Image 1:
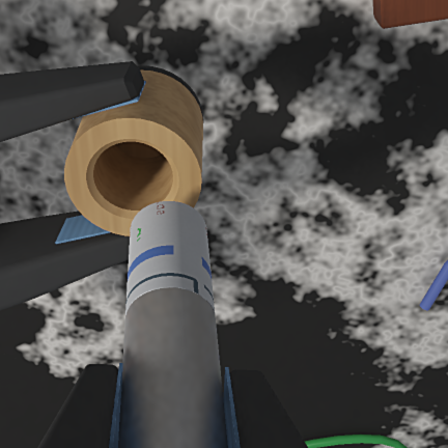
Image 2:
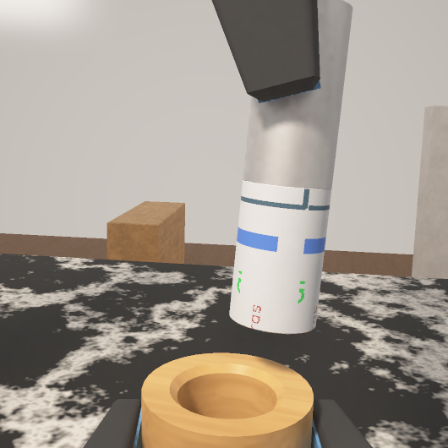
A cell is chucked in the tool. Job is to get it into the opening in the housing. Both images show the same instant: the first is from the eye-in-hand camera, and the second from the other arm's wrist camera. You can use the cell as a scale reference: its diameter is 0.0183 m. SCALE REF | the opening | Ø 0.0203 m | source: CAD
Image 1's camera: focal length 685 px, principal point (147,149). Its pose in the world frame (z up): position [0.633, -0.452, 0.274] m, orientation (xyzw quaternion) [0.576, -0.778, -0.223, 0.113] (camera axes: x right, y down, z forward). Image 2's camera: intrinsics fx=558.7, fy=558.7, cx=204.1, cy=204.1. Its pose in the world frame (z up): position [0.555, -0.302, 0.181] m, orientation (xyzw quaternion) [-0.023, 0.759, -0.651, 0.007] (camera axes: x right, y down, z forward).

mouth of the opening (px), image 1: (132,180)
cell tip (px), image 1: (168,231)
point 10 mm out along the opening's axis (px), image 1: (127,201)
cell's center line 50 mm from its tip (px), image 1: (172,408)
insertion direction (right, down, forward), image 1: [0.09, -0.48, 0.87]
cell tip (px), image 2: (272,320)
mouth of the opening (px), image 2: (227,388)
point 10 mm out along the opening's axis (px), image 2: (228,341)
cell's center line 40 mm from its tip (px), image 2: (292,130)
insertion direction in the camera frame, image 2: [-0.02, 0.99, 0.16]
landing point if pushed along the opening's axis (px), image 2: (269,373)
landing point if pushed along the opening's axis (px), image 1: (171,203)

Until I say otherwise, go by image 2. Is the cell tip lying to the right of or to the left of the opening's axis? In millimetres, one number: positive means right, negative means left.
8.8

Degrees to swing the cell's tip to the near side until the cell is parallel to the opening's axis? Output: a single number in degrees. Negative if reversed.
-3

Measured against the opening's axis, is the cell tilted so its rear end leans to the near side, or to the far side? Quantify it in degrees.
far side, 3 degrees

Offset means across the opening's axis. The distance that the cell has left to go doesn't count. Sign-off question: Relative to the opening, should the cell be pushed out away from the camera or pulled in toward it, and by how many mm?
In toward the camera, 7.8 mm

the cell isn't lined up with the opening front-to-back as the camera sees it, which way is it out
back, away from the camera
